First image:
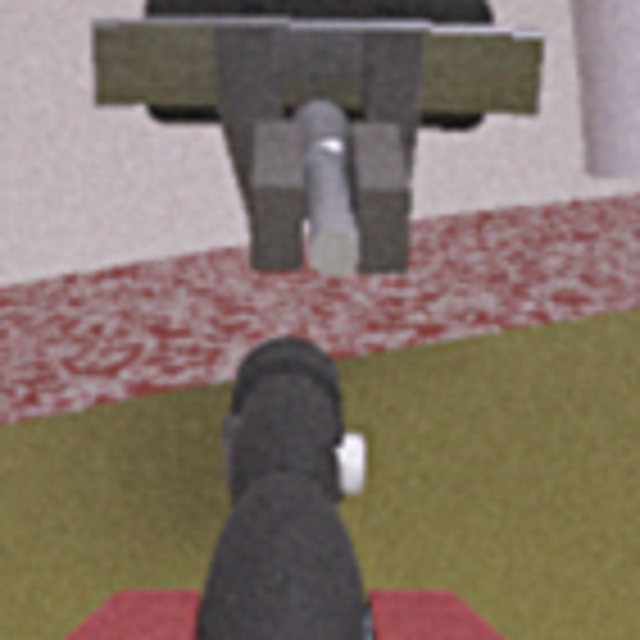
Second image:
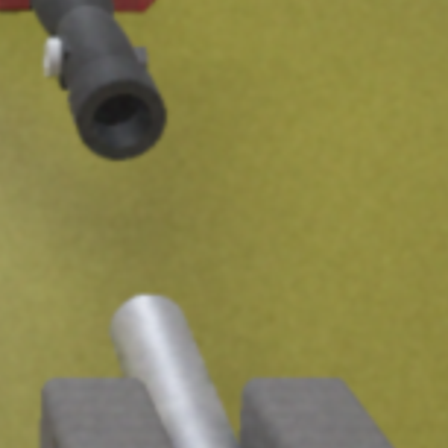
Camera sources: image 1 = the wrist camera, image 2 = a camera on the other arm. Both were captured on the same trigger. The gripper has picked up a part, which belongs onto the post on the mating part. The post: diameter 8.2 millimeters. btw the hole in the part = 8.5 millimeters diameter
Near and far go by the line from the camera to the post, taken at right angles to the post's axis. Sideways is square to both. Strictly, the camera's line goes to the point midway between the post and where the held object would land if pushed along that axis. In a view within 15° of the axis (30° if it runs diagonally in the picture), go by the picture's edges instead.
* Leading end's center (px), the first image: x=287, y=387
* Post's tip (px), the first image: x=334, y=253
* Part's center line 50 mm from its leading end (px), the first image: x=284, y=580
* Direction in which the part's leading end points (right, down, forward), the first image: [0.02, -0.48, 0.88]
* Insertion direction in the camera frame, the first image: [0.01, -0.51, 0.86]
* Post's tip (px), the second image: x=147, y=328
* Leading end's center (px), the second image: x=121, y=120
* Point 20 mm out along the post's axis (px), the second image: x=116, y=245
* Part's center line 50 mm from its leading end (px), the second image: x=74, y=4
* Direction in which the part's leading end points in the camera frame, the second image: [0.00, 0.40, -0.92]
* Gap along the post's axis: 60.4 mm
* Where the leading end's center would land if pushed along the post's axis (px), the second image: x=217, y=329
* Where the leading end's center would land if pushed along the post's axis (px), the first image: x=287, y=252
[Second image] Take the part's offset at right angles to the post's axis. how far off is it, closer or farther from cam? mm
farther, 3.2 mm
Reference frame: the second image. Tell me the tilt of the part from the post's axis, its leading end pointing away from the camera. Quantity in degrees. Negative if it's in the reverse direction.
+1
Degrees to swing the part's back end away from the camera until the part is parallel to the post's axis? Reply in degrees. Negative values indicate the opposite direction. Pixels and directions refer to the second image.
+1
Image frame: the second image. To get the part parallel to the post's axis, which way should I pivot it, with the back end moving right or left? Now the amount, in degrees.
Left, 1 degree
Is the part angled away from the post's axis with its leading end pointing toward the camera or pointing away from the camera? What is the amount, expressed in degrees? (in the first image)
Away, 2 degrees
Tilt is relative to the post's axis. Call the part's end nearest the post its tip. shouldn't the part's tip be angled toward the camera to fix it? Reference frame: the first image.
yes
